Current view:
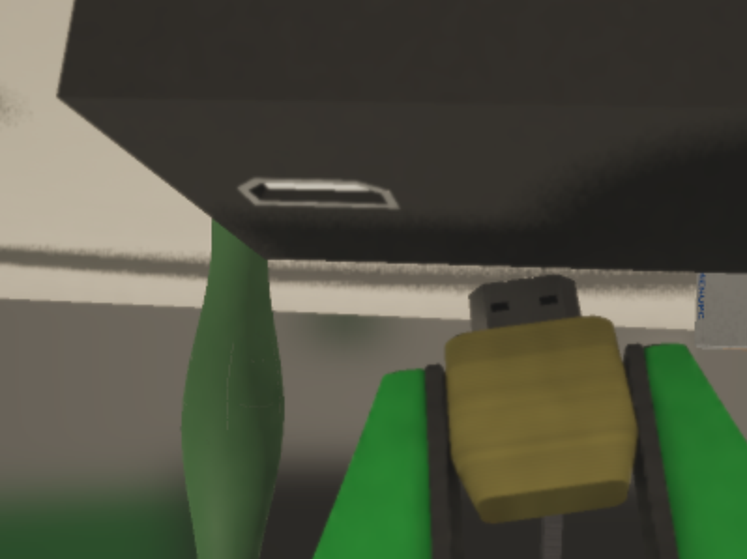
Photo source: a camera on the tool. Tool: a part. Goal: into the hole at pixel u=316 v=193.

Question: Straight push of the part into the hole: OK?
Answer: Not yet. Tilt the part's rear end 5.9° to the left and 24.5° further from the camera, pivoting on its tip. Move the part 24.7 mm to the left and 15.3 mm nearer to the camera. Then push it straight in.
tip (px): [521, 288]
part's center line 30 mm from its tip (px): [553, 501]
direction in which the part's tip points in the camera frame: [-0.12, -0.82, 0.55]
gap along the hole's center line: 4.0 mm
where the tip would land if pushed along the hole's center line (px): [523, 259]
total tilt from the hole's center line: 25.2°
